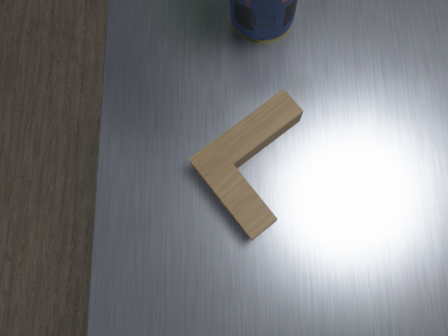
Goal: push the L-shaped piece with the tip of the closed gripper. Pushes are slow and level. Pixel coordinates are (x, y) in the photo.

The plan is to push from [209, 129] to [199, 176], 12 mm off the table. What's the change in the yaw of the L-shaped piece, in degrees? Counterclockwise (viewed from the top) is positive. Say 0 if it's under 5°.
17
